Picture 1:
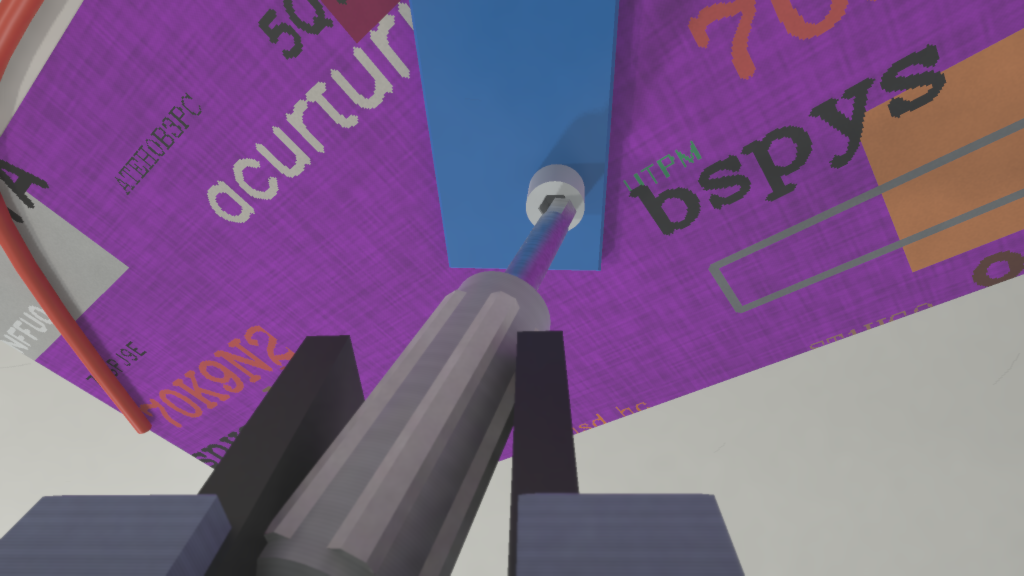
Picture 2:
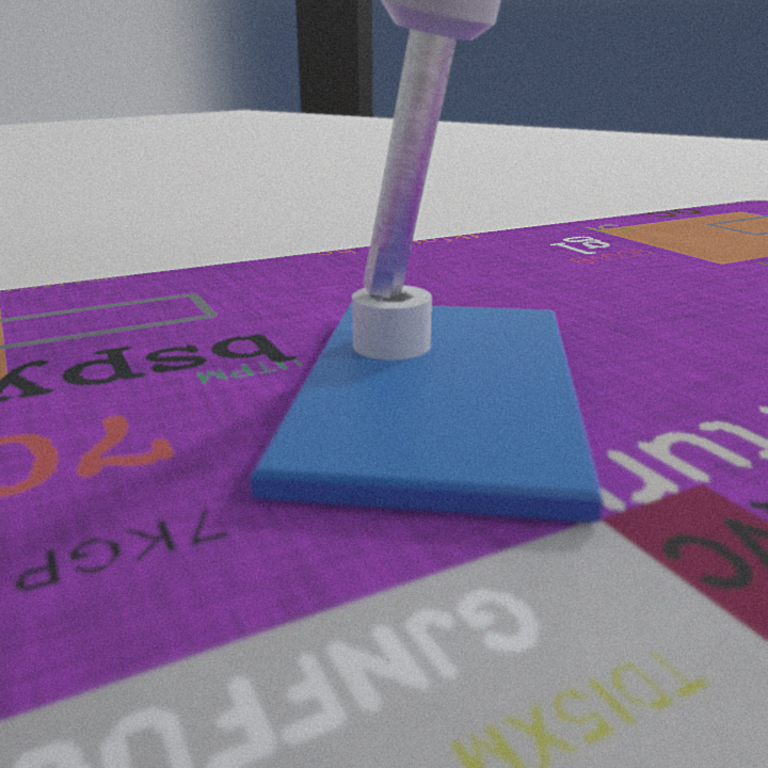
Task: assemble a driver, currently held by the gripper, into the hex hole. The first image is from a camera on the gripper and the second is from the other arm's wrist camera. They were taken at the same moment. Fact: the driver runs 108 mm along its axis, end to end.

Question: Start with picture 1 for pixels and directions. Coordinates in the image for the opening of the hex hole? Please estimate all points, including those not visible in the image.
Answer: (555, 208)
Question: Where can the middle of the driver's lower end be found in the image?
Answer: (562, 209)
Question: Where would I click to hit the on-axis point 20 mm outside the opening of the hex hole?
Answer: (551, 249)
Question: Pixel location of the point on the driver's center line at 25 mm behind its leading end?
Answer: (537, 253)
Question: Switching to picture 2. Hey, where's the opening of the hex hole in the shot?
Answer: (391, 296)
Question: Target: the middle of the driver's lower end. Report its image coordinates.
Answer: (381, 291)
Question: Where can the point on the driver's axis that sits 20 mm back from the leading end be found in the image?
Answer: (401, 191)
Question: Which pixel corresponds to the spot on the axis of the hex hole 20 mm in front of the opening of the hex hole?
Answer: (391, 191)
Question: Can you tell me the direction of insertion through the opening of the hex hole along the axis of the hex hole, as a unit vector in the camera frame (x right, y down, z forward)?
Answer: [0.01, 0.91, 0.41]
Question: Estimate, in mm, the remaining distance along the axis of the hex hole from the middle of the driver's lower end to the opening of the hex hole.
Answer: 1 mm
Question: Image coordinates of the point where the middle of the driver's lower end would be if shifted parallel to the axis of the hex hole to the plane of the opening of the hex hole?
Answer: (381, 295)
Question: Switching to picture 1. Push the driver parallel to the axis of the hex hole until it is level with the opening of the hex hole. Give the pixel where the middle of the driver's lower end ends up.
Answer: (562, 208)
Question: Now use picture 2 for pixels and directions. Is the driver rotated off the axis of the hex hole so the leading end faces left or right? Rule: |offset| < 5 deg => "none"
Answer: Left
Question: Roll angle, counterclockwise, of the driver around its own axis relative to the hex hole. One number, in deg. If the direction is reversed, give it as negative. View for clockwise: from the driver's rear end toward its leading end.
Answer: 0
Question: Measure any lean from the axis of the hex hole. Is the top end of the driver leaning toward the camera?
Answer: Yes
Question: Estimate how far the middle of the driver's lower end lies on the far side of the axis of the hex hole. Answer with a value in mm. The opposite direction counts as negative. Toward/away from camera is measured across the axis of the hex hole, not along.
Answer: 0
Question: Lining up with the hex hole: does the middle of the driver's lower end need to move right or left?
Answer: Right
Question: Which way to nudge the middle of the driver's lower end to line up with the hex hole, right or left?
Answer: Right
